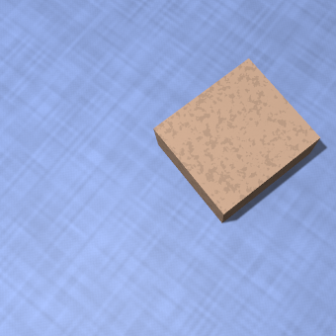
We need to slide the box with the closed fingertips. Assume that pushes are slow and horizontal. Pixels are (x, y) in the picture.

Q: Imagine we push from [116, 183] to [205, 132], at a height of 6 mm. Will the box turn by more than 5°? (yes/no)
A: yes
